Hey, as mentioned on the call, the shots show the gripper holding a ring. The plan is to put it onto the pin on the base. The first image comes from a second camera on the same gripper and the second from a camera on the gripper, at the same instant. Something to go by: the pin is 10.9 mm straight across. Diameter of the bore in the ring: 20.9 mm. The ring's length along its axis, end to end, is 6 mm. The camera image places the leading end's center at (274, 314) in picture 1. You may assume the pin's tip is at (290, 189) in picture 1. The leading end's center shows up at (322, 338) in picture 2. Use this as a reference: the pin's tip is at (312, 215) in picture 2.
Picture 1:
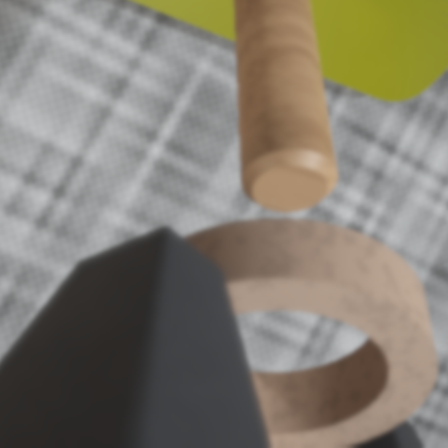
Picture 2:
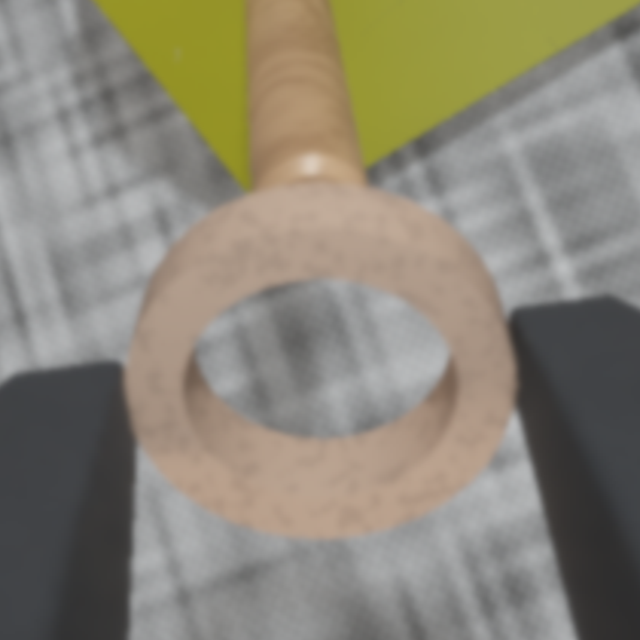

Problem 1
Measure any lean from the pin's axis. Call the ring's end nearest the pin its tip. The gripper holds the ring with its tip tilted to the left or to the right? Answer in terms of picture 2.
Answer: The tip is tilted to the right.
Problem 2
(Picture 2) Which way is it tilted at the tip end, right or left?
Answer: right
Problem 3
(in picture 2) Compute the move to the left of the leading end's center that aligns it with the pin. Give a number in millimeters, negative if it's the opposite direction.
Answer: -0.4
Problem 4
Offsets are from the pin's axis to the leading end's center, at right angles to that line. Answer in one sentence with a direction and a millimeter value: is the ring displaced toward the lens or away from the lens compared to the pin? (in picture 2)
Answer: It is displaced 2.9 mm away from the lens.
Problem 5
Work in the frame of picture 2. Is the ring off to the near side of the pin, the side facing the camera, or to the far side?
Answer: far
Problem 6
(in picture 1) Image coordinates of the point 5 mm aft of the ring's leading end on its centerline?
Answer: (275, 364)
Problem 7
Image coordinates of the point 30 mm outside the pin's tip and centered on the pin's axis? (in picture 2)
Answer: (342, 464)
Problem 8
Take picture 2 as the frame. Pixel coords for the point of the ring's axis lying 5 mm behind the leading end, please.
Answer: (321, 381)
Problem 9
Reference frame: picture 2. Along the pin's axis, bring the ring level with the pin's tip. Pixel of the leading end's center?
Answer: (311, 242)
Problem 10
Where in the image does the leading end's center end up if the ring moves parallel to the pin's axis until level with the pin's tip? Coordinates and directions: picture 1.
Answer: (266, 197)
